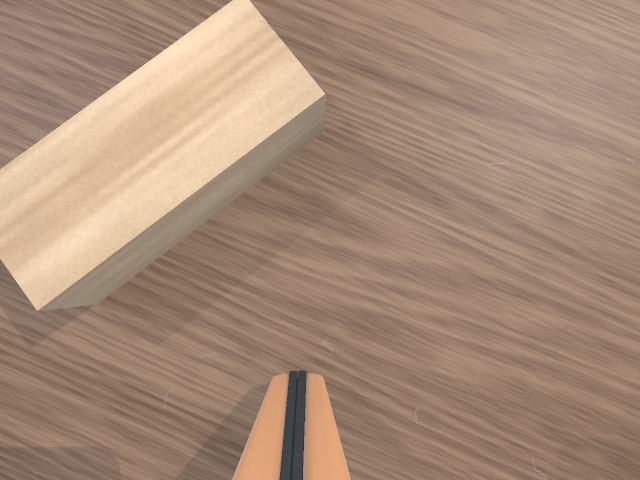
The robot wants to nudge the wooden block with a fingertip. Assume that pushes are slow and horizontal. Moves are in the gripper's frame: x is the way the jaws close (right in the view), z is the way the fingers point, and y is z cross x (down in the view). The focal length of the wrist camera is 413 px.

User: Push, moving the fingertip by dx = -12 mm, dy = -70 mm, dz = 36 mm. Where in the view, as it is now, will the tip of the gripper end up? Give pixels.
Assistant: [242, 62]

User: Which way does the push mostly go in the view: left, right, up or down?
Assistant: up

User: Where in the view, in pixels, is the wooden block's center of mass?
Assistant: [164, 161]

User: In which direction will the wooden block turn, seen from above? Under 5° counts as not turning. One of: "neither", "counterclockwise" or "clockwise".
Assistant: counterclockwise

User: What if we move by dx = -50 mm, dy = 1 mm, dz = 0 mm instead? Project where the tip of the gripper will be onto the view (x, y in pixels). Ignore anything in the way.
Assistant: [79, 399]

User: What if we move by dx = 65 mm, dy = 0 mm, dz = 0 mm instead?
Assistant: [582, 384]
